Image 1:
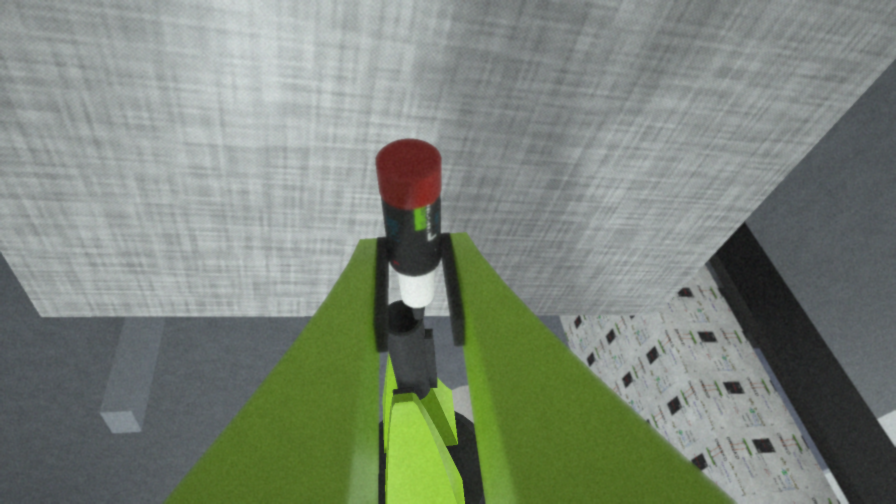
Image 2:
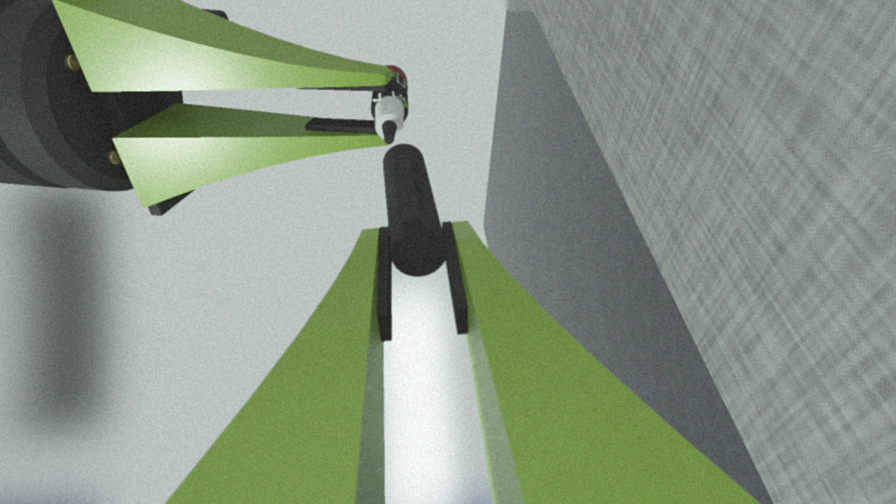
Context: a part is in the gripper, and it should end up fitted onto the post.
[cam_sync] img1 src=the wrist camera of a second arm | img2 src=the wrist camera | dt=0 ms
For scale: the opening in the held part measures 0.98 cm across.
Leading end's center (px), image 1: (402, 317)
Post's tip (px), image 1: (419, 315)
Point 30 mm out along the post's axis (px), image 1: (422, 368)
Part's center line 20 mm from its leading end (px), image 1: (407, 349)
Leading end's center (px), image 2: (403, 162)
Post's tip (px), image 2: (389, 139)
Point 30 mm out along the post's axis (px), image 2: (388, 189)
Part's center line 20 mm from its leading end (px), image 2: (409, 194)
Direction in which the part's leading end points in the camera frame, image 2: [-0.14, -0.54, 0.83]
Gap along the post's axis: 6 mm
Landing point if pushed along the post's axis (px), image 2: (403, 154)
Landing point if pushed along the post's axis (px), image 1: (400, 305)
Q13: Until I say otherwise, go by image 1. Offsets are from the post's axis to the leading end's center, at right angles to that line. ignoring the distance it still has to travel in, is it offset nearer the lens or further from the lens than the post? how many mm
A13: further from the lens, 4 mm
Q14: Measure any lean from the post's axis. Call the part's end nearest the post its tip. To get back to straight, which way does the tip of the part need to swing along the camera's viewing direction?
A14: Away from the camera
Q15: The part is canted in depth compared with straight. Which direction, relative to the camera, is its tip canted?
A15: Toward the camera
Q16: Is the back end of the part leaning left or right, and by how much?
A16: Right, 1.9°
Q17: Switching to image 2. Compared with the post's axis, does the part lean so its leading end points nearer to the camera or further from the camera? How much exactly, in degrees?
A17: 2.1° further
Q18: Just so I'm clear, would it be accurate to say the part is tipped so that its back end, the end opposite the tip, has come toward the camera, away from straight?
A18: Yes
